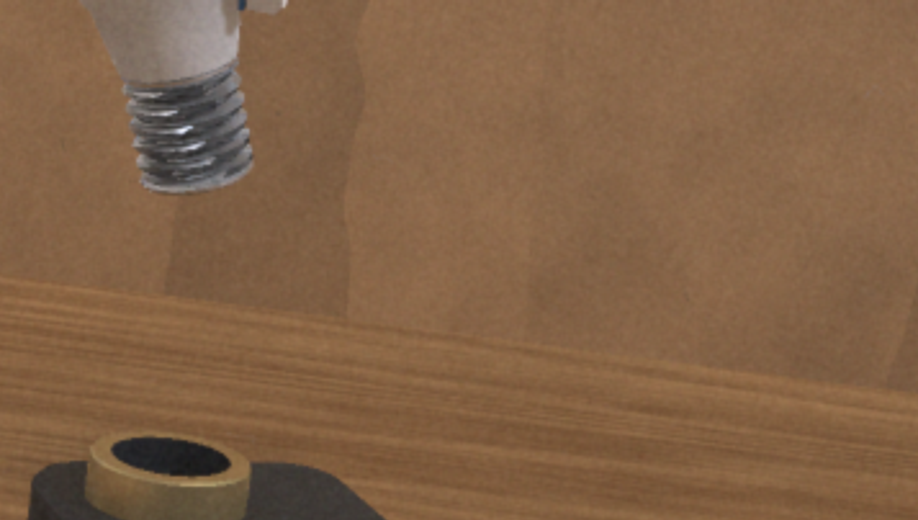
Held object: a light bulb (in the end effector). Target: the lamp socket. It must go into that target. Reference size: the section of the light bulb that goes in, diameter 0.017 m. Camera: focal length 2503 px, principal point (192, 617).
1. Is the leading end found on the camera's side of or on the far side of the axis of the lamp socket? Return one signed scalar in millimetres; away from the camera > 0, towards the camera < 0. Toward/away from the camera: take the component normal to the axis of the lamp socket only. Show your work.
Leading end at (197, 175), lamp socket at (171, 456)
Gap along the axis ≈ 43.1 mm
Pushed straight in, it lands at (161, 460)
Its miss has a component of 5.6 px towards the camera
Scale that way ≈ 2.06 px/mm
Offset = 5.6 / 2.06 = 2.7 mm
Final answer: -2.7

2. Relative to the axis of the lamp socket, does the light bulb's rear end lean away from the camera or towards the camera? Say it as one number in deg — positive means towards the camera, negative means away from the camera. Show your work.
If it were straight, the light bulb would be seen about 79° from end-on
It's seen about 70° from end-on
Its rear end leans 79 - 70 = 9° towards the camera, so its leading end points away from the camera
Final answer: 9

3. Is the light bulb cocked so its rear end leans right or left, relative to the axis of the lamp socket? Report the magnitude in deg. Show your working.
Leading end at (197, 175)
20 mm back along its center line: (173, 39)
If it were straight, that would be at (215, 33)
The difference has a component of 40.6 px left
At about 7.19 px/mm, that's 40.6 / 7.19 = 5.6 mm
Its rear end leans asin(5.6 / 20) = 16° that way, so its leading end points right
Final answer: Left, 16°

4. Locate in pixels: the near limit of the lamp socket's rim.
(168, 475)

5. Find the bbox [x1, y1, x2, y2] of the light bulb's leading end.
[144, 154, 250, 195]

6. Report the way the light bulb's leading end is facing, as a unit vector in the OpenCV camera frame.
[0.17, 0.85, 0.50]
